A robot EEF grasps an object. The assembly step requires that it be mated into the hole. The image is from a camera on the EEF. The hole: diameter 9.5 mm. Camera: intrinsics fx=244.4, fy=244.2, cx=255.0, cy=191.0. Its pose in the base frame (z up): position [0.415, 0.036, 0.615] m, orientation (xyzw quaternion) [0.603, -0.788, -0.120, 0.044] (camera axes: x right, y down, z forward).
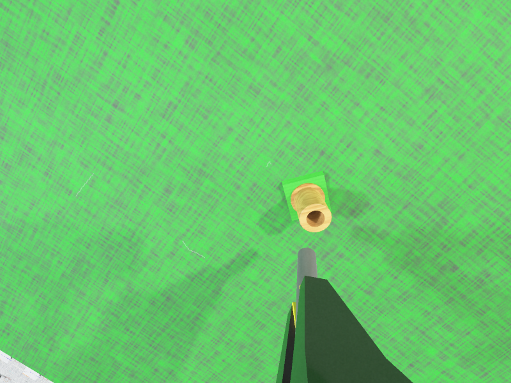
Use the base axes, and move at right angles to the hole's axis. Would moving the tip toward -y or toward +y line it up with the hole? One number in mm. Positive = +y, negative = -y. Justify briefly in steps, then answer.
Move to the right ≈ 9.8 mm, along [0.07, -1.00, 0.01]
Move further from the camera ≈ -12.6 mm, along [-0.99, -0.07, -0.14]
y: 9.8 × -1.0 + -12.6 × -0.07 = -8.9 mm
Final answer: -8.9
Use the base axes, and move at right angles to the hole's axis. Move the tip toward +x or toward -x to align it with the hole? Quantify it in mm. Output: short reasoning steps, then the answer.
Move to the right ≈ 9.8 mm, along [0.07, -1.00, 0.01]
Move further from the camera ≈ -12.6 mm, along [-0.99, -0.07, -0.14]
x: 9.8 × 0.07 + -12.6 × -0.99 = 13.2 mm
Final answer: 13.2 mm +x
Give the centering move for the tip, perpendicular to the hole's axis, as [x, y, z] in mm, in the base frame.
[13.0, -8.9, 1.8]
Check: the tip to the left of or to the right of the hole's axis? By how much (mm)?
9.8 mm left
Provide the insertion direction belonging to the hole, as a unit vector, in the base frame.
[0.14, 0.00, -0.99]
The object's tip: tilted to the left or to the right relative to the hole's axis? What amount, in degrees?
9° right
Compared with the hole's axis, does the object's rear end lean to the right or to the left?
left
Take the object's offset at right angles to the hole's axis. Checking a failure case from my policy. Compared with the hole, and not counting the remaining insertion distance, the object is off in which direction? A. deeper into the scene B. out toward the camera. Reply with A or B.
A
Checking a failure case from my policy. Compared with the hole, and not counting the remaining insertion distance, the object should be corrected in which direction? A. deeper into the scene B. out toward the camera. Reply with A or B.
B
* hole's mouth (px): [315, 218]
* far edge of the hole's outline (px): [317, 226]
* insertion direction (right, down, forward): [0.04, -0.37, 0.93]
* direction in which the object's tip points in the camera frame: [0.17, -0.43, 0.89]
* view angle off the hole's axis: 30°
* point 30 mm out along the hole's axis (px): [329, 254]
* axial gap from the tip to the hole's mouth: 9.9 mm
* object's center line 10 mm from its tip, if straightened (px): [310, 268]
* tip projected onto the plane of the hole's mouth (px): [303, 243]
